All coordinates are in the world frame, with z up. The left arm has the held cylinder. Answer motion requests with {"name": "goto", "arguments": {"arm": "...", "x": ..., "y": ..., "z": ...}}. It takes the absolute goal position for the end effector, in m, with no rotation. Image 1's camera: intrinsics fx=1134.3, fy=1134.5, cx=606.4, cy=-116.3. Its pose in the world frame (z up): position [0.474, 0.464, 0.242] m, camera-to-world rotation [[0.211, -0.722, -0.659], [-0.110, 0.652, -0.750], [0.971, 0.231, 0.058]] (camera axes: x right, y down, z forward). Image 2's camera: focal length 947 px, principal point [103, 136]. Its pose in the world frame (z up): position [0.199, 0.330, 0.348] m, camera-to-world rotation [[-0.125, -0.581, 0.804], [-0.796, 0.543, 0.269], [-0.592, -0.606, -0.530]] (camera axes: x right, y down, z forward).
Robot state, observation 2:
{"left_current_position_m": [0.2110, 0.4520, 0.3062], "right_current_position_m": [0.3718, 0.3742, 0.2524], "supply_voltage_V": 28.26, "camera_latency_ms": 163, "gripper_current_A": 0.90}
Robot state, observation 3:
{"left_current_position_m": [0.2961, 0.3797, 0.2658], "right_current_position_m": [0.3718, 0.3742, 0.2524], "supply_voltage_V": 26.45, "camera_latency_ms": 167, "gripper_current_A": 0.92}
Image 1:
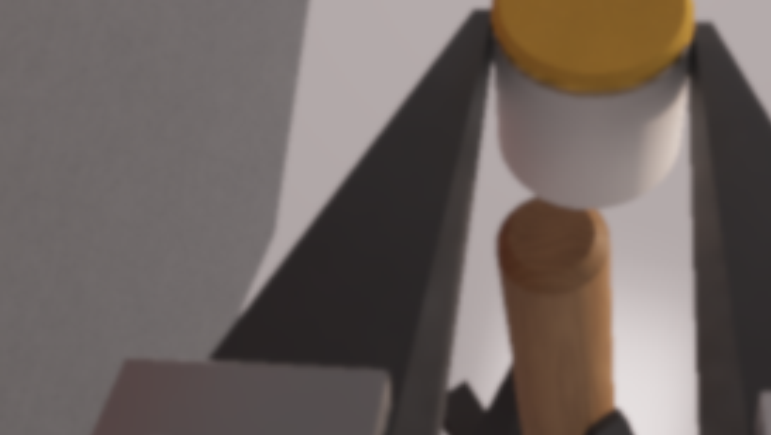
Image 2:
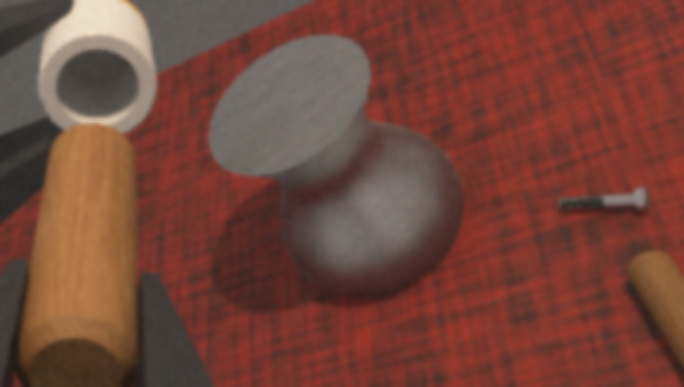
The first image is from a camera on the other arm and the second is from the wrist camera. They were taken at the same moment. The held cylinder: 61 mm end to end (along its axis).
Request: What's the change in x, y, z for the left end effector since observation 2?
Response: [0.0851, -0.0723, -0.0404]

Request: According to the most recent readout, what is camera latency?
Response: 167 ms

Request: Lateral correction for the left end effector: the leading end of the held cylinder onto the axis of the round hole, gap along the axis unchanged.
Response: {"name": "goto", "arguments": {"arm": "left", "x": 0.2968, "y": 0.3753, "z": 0.2698}}
